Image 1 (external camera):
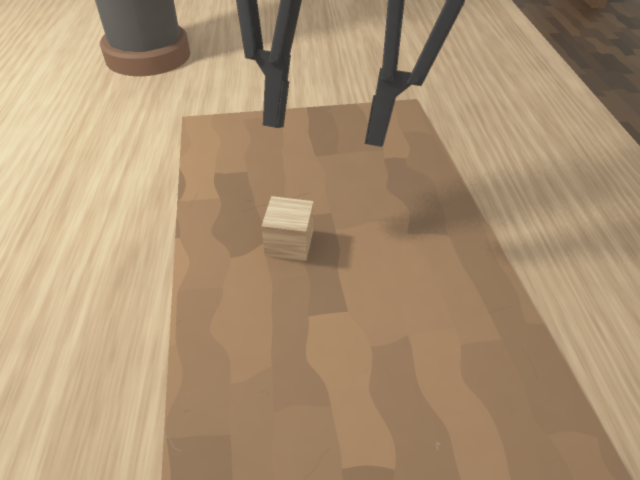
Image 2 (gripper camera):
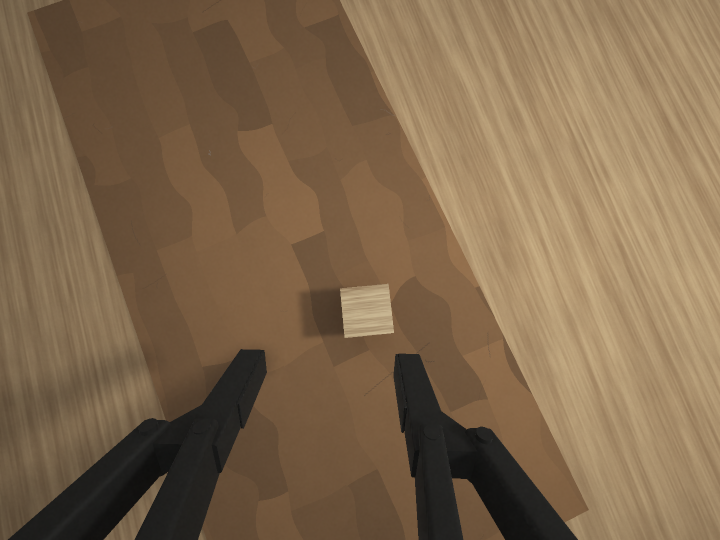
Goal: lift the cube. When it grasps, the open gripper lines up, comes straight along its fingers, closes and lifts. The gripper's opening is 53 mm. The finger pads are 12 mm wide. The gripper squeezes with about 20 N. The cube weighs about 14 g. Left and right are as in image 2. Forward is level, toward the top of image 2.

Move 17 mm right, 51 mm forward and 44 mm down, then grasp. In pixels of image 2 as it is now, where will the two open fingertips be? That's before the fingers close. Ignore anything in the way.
[321, 258] and [413, 260]

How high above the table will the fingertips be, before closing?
34 mm

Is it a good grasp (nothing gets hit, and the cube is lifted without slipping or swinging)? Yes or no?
No

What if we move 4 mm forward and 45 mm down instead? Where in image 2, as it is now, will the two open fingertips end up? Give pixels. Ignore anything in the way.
[289, 340] and [384, 342]

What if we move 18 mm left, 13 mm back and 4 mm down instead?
[224, 392] and [351, 395]

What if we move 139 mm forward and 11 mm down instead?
[283, 75] and [387, 78]

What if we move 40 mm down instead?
[287, 349] and [385, 351]
